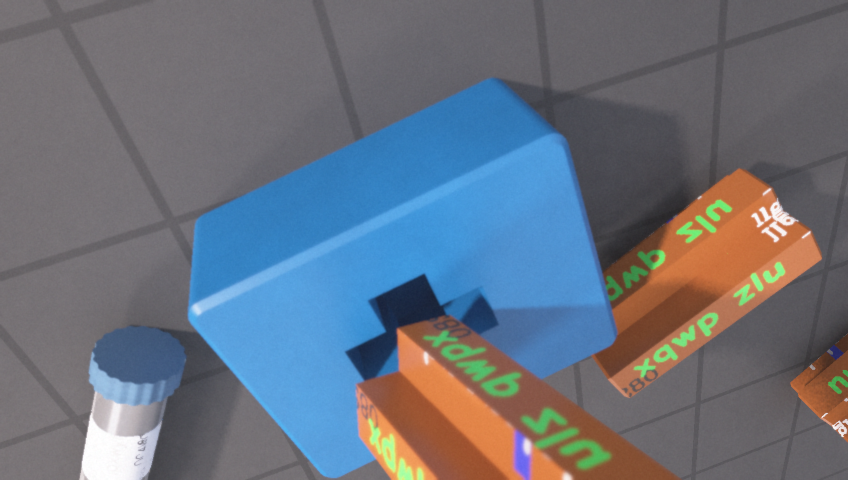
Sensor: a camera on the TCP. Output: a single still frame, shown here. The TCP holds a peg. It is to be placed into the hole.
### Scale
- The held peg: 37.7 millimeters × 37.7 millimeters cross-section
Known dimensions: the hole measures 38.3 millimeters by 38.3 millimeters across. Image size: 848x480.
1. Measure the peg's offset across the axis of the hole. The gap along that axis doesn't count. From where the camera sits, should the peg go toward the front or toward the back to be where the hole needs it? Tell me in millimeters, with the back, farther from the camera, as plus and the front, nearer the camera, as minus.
-8.6 mm

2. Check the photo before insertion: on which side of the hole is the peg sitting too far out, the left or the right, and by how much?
The left, 4.4 mm

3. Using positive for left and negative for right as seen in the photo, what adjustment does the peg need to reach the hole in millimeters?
-4.4 mm

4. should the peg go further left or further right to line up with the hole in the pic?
further right

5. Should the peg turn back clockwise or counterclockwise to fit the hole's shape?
counterclockwise

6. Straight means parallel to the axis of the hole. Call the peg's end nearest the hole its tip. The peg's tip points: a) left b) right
a

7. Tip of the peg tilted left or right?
Left

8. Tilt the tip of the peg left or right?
Right

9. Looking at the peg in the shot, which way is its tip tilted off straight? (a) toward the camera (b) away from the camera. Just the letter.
b

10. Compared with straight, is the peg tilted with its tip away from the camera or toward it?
It's tilted with its tip away from the camera.

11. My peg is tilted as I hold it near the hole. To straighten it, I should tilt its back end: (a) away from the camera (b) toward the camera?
a
